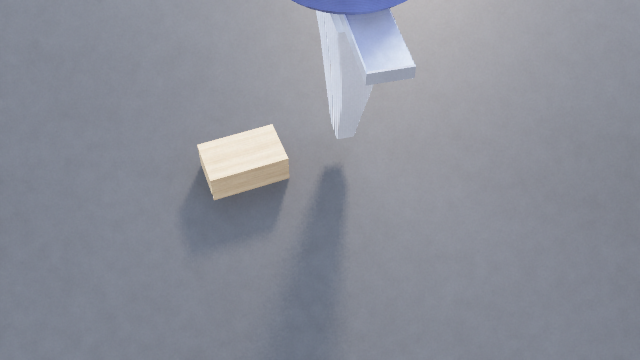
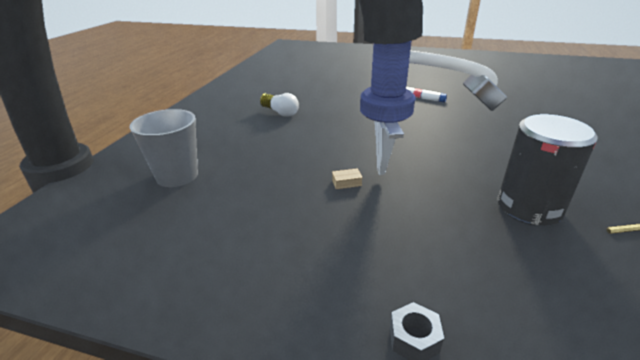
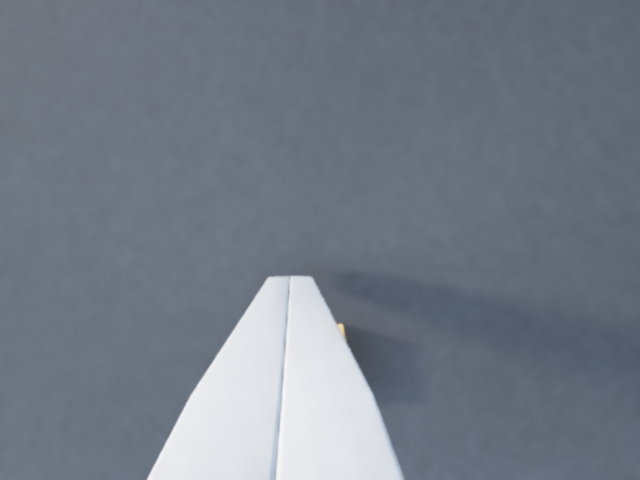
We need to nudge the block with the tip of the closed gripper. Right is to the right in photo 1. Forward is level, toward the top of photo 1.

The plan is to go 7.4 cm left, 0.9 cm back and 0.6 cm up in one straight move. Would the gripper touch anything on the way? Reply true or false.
true
